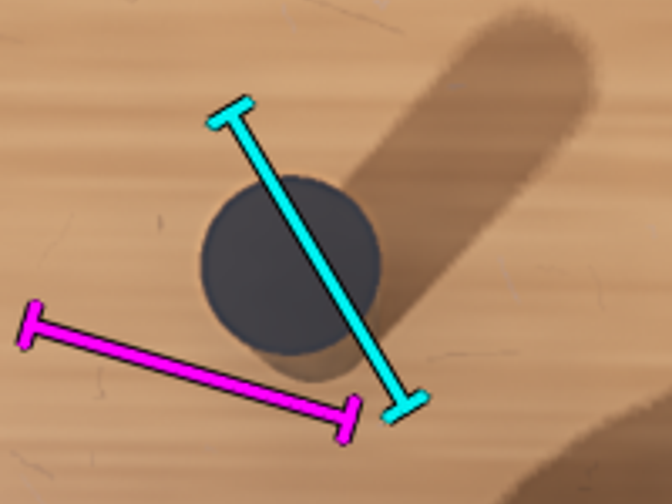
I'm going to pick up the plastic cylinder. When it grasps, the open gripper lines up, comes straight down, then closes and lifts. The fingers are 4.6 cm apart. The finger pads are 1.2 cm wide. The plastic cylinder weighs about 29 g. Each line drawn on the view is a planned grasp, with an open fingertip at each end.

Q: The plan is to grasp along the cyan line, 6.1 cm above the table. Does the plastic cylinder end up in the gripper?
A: Yes
